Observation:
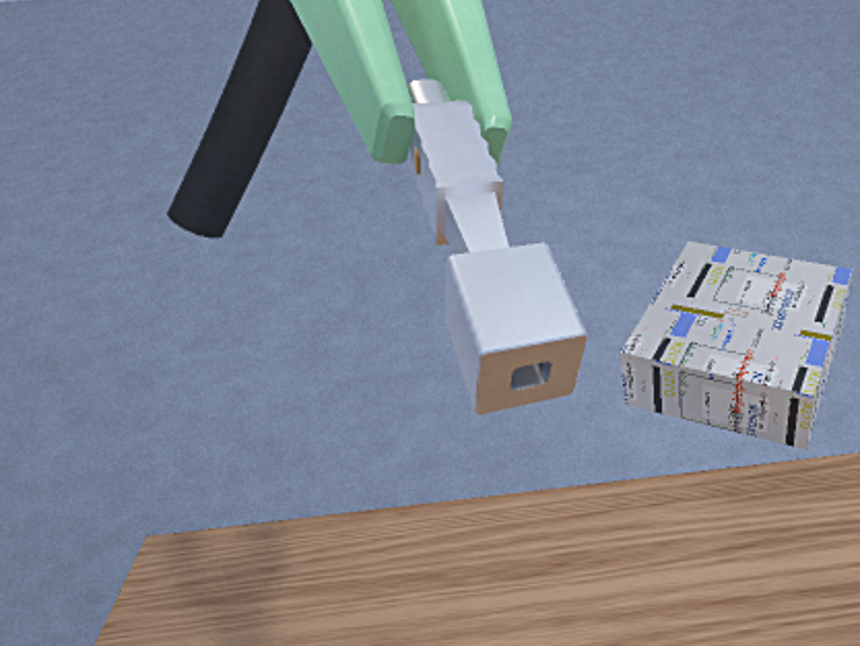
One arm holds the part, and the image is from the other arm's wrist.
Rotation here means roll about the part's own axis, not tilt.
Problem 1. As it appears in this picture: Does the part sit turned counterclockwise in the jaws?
Yes
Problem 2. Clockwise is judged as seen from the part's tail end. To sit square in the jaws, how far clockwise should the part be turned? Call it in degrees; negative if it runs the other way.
-13
